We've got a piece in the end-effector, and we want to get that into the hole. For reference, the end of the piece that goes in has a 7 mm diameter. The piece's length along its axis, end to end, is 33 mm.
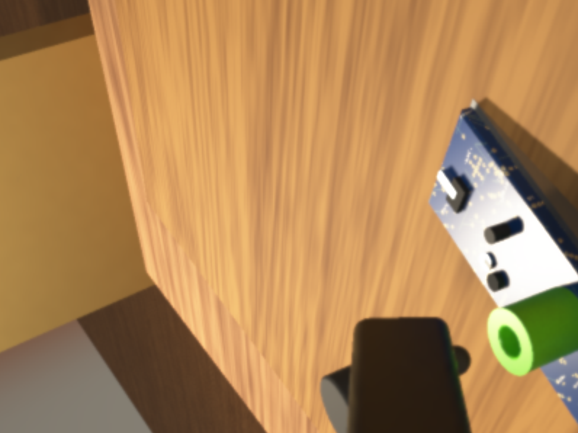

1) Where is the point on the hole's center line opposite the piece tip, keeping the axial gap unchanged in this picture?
(470, 358)

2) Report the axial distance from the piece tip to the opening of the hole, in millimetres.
11 mm

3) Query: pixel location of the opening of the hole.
(509, 342)

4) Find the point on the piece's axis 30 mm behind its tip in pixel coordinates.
(349, 409)

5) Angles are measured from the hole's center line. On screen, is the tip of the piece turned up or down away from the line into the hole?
up

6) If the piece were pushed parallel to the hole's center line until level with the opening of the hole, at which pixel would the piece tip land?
(507, 338)

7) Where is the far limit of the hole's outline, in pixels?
(501, 345)

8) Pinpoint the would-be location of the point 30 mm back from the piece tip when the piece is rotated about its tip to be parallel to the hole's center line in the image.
(348, 404)

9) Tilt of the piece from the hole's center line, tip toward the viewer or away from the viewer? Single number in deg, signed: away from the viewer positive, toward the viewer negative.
-1

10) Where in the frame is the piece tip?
(467, 354)

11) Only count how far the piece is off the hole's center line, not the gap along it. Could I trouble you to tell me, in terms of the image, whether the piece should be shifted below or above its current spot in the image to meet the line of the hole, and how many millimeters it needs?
Below, 1 mm

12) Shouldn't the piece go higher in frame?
No

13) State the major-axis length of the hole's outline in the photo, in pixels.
34 px

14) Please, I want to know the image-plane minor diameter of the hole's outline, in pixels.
18 px
